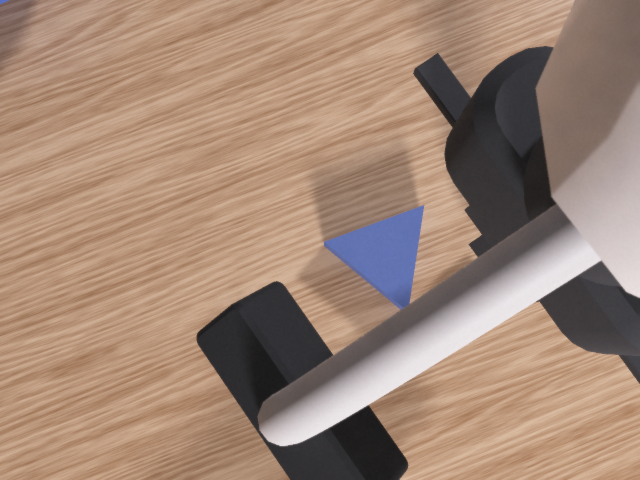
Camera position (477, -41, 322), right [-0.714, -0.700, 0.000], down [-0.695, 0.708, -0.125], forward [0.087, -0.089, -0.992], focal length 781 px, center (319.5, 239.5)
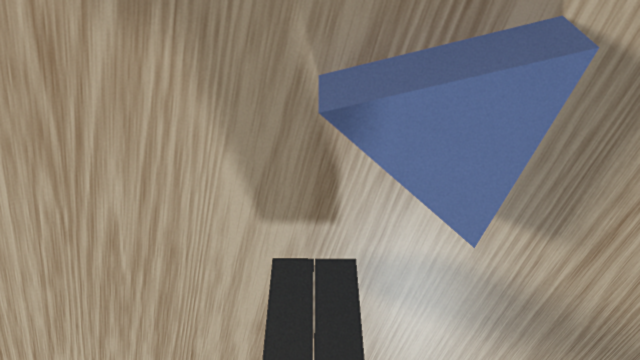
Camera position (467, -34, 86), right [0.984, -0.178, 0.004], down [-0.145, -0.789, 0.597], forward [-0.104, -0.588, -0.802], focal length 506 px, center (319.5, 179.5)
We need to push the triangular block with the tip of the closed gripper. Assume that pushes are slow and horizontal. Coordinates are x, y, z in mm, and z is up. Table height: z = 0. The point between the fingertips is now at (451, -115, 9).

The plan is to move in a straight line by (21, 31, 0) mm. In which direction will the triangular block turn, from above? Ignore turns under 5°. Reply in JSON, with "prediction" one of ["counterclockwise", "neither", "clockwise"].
{"prediction": "clockwise"}

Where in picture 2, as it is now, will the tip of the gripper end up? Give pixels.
(398, 139)

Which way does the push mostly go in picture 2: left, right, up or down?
up

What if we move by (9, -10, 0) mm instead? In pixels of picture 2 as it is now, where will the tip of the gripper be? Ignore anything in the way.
(359, 298)

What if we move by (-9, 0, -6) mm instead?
(276, 260)
